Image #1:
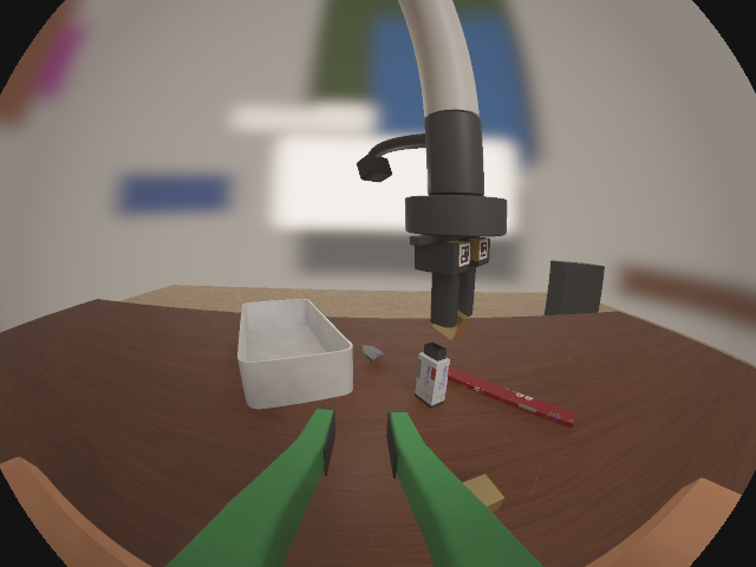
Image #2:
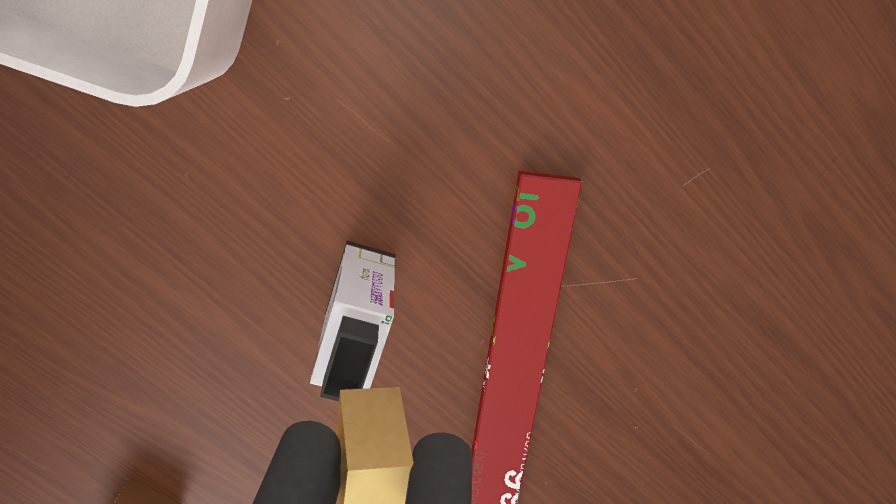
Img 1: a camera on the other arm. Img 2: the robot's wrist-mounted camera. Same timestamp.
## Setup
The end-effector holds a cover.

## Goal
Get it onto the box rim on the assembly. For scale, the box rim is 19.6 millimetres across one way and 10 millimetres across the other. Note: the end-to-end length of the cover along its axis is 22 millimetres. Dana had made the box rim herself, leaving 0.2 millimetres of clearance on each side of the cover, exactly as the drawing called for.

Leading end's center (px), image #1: x=445, y=333
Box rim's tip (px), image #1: x=435, y=346
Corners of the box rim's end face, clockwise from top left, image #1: x=424, y=343, x=432, y=341, x=446, y=348, x=438, y=351
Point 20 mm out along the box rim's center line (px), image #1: x=437, y=325
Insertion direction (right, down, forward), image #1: [-0.03, 0.99, 0.16]
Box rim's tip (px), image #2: x=348, y=369
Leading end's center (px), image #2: x=365, y=419
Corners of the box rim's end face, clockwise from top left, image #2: x=339, y=331, x=378, y=341, x=357, y=405, x=319, y=396
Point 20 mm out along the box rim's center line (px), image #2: x=342, y=413
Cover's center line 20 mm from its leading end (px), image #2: x=375, y=492
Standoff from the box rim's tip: 13.2 mm
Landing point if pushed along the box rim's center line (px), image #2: x=367, y=390
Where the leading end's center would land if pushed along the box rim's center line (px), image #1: x=444, y=346
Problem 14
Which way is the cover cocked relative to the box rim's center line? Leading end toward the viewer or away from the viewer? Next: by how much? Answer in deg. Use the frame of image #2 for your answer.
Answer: Toward, 18.0 degrees
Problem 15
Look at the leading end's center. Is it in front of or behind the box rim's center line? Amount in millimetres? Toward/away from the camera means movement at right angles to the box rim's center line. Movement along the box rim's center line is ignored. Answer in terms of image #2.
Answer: Behind, 5.8 mm
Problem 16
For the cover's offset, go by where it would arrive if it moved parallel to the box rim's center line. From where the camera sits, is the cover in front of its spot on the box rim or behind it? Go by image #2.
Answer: behind
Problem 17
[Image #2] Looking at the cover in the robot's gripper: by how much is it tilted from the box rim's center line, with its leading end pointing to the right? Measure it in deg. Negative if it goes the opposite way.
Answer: -10.0
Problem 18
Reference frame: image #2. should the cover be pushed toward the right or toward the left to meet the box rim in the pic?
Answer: toward the left
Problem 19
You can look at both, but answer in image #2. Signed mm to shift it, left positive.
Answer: 5.6 mm
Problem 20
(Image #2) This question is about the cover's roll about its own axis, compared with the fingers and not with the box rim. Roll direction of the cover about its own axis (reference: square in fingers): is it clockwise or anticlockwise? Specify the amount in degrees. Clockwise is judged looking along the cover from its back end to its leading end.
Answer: Clockwise, 6.1 degrees
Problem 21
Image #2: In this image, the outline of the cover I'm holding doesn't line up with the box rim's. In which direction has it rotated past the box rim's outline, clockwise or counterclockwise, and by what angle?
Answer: Counterclockwise, 11.6°.
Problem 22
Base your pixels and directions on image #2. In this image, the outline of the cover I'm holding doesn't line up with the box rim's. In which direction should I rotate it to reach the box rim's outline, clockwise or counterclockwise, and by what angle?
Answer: Clockwise, 11.6°.
